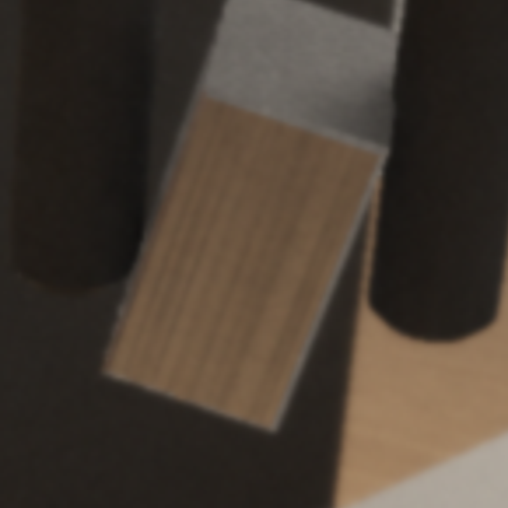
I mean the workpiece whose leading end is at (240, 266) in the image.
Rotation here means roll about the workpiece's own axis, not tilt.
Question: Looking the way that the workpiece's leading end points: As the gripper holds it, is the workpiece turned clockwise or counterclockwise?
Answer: Counterclockwise

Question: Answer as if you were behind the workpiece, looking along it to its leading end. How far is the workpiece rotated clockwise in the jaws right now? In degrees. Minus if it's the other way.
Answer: -14

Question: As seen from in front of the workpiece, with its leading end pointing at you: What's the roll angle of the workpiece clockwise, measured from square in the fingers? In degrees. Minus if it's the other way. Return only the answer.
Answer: 14

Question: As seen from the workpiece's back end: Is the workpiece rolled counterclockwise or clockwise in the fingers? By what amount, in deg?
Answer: 14° counterclockwise
